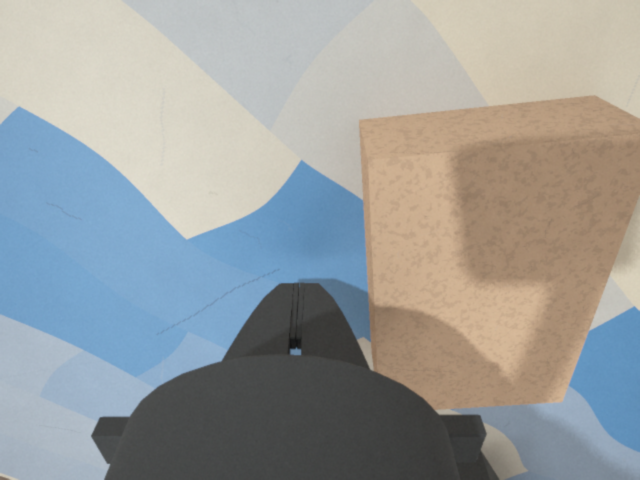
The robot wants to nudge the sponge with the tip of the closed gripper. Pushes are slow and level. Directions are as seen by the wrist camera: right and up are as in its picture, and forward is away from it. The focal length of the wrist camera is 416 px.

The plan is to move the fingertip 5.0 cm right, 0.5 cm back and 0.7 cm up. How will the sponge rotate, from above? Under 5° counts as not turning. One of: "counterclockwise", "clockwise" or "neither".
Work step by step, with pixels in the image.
The push goes from (299, 287) to (437, 270).
In the image, it goes mostly right.
The center of mass is at (471, 276). Projected to the push's height, it's at (467, 268).
The push's line passes through the center of mass.
Pushing right, through the center of mass, slides it with almost no turn.
Answer: neither
